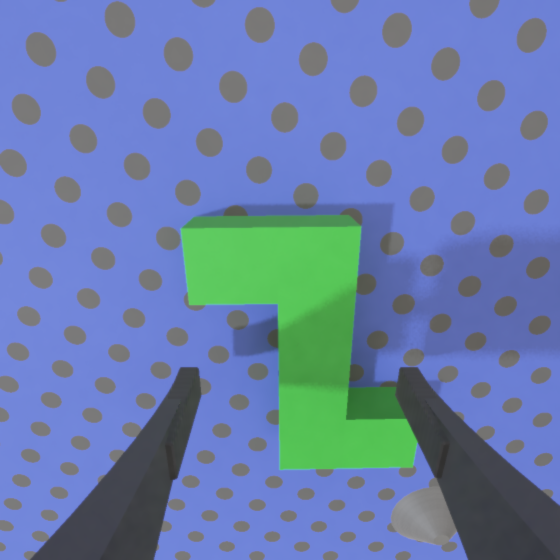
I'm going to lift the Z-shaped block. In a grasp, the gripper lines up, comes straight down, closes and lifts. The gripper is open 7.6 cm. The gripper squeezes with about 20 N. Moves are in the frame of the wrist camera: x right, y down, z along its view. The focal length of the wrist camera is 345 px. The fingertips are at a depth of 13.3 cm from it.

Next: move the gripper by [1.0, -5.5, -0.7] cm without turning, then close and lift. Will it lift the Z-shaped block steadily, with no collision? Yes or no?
No

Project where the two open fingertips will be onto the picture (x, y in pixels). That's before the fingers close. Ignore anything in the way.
[222, 236] and [430, 237]
